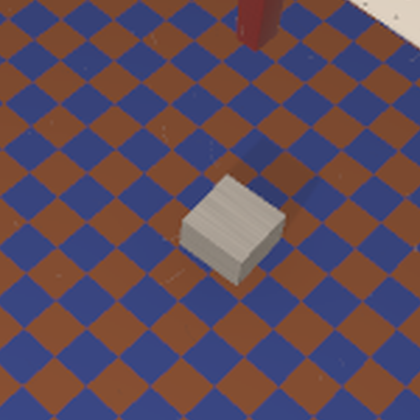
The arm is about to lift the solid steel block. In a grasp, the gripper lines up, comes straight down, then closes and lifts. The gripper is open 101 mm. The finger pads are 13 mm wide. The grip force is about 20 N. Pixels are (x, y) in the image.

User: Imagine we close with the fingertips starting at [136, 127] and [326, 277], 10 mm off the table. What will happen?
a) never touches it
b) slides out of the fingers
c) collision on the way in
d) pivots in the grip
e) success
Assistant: e
